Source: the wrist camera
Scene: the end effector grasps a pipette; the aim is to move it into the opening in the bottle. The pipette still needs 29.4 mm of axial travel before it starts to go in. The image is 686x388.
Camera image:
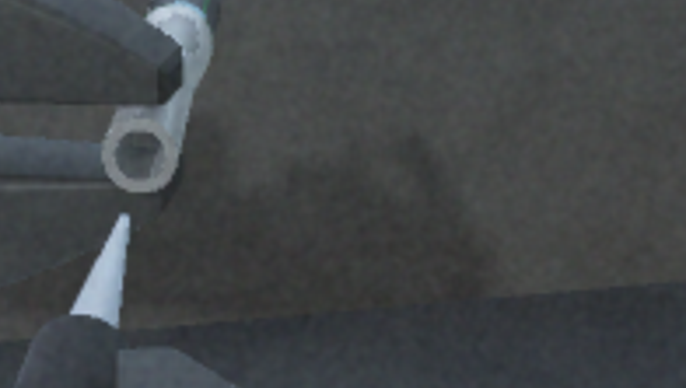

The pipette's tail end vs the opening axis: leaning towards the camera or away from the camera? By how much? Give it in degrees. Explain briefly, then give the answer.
If it were straight, the pipette would be seen about 20° from end-on
It's seen about 20° from end-on
Its tail end leans 20 - 20 = 0°
Answer: 0°
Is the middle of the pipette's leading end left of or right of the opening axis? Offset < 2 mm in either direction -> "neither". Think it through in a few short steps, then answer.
Tip at [124, 219], opening at [139, 155]
Gap along the axis ≈ 29.4 mm
Pushed straight in, it lands at [144, 153]
Its miss has a component of 3.5 px right
Scale that way ≈ 6.75 px/mm
Offset = 3.5 / 6.75 = 0.5 mm
Answer: neither
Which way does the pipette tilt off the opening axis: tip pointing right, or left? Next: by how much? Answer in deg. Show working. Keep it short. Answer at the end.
Tip at [124, 219]
50 mm back along its center line: [73, 386]
If it were straight, that would be at [73, 386]
The difference has a component of 0.0 px left
At about 10.13 px/mm, that's 0.0 / 10.13 = 0.0 mm
Its tail end leans asin(0.0 / 50) = 0° that way
Answer: 0°
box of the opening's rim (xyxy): [114, 130, 165, 180]
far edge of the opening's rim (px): [132, 179]
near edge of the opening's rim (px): [147, 131]
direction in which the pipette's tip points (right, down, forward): [0.08, -0.48, 0.87]
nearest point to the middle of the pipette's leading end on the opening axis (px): [119, 221]
